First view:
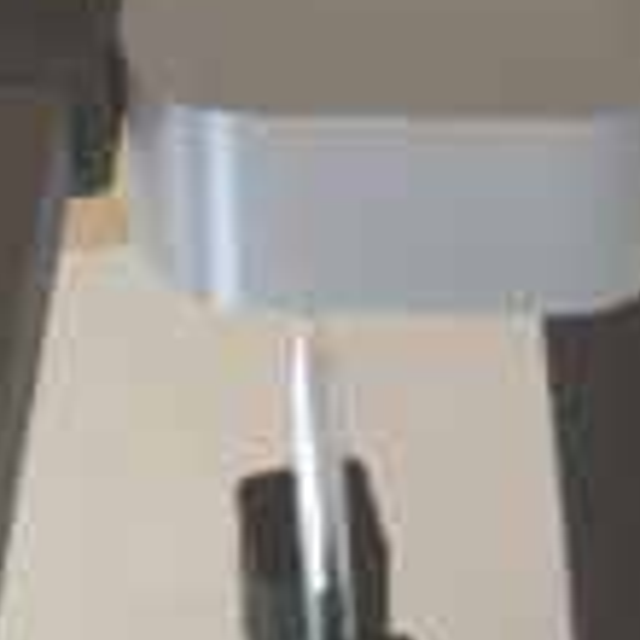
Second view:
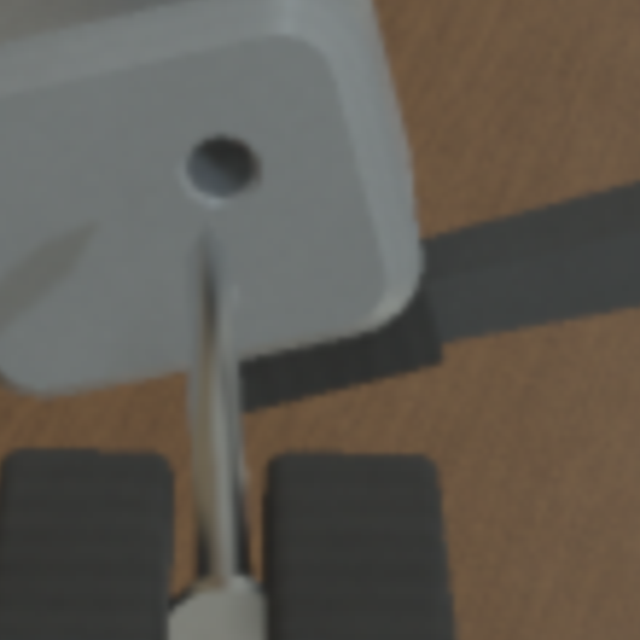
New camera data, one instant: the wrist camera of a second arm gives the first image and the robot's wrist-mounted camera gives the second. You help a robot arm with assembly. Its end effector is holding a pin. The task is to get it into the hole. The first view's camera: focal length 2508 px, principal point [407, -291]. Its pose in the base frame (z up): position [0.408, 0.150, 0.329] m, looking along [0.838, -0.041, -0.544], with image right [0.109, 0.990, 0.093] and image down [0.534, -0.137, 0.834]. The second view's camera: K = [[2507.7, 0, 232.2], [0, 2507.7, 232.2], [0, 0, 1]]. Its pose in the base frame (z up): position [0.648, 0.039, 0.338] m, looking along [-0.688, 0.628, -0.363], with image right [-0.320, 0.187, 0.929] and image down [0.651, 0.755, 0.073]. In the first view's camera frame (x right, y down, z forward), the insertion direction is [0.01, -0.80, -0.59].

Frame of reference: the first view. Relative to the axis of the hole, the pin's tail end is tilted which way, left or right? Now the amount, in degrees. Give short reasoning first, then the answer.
Tip at [307, 313]
20 mm back along its center line: [324, 539]
If it were straight, that would be at [311, 531]
The difference has a component of 13.1 px right
At about 16.52 px/mm, that's 13.1 / 16.52 = 0.8 mm
Its tail end leans asin(0.8 / 20) = 2° that way, so its tip points left
So: Right, 2 degrees
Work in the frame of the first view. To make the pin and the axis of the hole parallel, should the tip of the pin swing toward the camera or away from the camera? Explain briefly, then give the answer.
Tip at [307, 313]
20 mm back along its center line: [324, 539]
If it were straight, that would be at [311, 531]
The difference has a component of 8.5 px toward the camera
At about 14.18 px/mm, that's 8.5 / 14.18 = 0.6 mm
Its tail end leans asin(0.6 / 20) = 2° that way, so its tip points away from the camera
So: Toward
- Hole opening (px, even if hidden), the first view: [358, 175]
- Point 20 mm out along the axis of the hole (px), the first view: [358, 414]
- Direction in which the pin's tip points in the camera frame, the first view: [-0.03, -0.82, -0.57]
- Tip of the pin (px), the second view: [206, 224]
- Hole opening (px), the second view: [220, 171]
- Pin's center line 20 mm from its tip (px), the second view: [216, 424]
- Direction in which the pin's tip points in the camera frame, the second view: [-0.03, -0.54, 0.84]
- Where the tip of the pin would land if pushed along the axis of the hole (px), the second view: [208, 135]
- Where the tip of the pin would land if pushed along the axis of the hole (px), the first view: [305, 174]
